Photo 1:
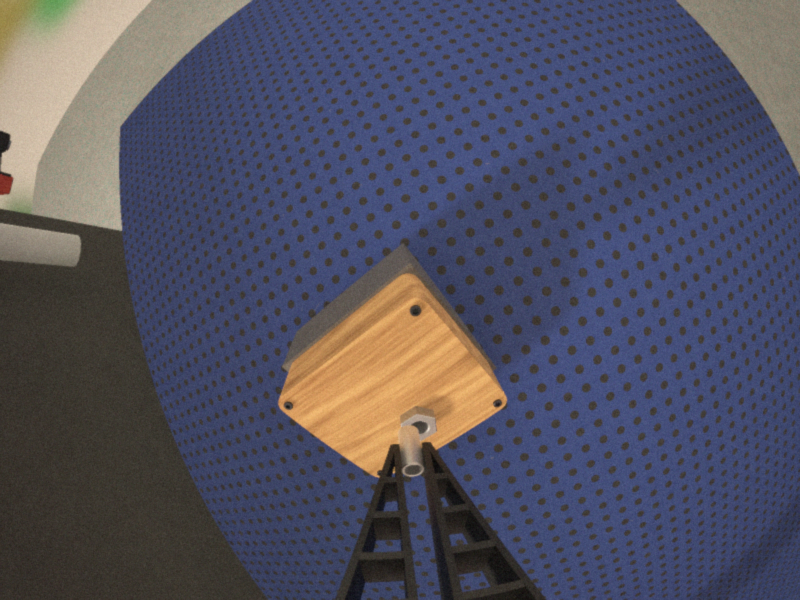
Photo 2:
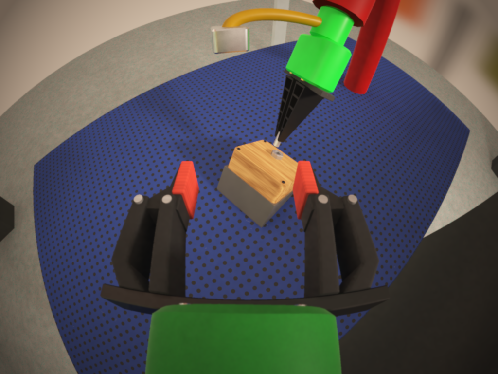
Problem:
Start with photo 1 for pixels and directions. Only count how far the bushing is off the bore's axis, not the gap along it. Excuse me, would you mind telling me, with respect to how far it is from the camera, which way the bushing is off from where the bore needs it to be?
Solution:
Too near the camera

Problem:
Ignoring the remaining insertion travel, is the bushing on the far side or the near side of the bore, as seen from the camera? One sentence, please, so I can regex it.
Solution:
It is on the near side.

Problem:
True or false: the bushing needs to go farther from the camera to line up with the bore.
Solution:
True

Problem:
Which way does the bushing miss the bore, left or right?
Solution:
left

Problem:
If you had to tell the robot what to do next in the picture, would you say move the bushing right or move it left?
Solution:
I'd say move it right.
